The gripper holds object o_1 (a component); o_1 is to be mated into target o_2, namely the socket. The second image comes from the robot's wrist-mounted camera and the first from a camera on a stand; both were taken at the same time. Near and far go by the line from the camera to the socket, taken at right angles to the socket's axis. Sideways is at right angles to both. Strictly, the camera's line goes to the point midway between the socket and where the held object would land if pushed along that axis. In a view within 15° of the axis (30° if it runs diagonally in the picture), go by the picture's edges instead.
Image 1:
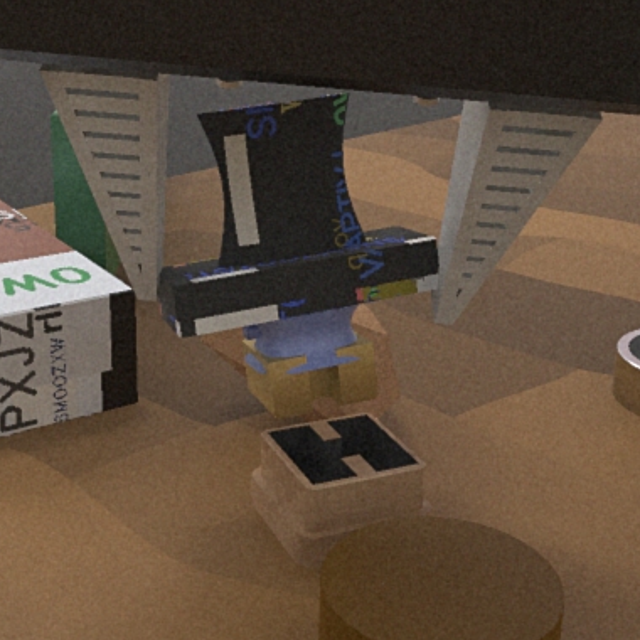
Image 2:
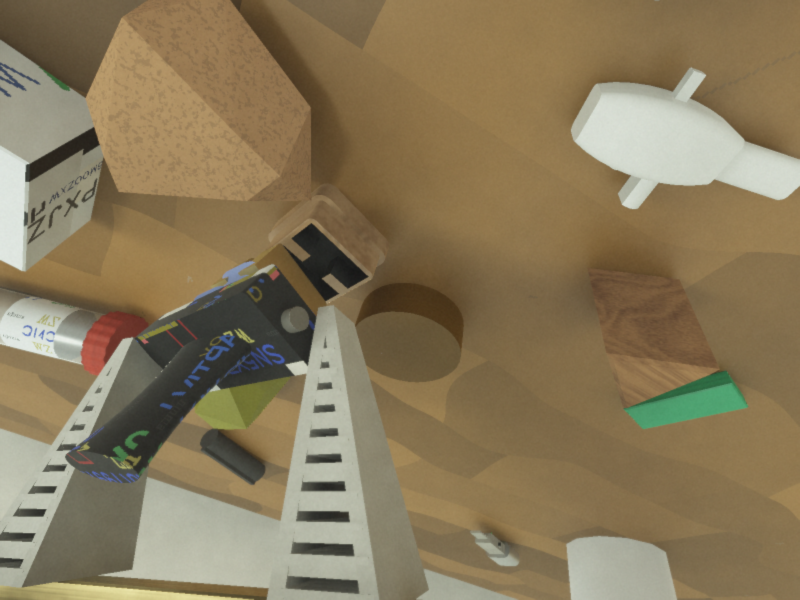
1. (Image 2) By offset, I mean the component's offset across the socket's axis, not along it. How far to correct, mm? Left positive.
-7.2 mm
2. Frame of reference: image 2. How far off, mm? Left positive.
7.2 mm
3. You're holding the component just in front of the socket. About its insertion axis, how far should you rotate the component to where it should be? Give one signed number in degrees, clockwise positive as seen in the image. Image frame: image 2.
-6.5°
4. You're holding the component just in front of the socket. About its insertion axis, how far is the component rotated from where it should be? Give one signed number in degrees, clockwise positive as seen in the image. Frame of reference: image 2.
+6.5°
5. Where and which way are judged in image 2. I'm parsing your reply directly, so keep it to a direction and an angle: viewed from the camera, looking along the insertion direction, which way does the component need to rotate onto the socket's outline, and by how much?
counterclockwise 6.5°
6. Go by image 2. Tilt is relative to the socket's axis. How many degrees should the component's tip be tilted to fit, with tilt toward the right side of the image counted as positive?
-11.8°
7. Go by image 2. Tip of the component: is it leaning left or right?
Right.
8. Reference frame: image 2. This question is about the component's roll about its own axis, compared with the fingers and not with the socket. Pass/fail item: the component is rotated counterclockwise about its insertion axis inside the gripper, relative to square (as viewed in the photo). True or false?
True
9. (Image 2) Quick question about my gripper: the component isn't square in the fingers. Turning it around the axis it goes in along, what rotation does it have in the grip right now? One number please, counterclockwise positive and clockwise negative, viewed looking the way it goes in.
15.0°
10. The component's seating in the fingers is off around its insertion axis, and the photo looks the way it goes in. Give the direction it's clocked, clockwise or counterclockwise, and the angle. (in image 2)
counterclockwise, 15.0°
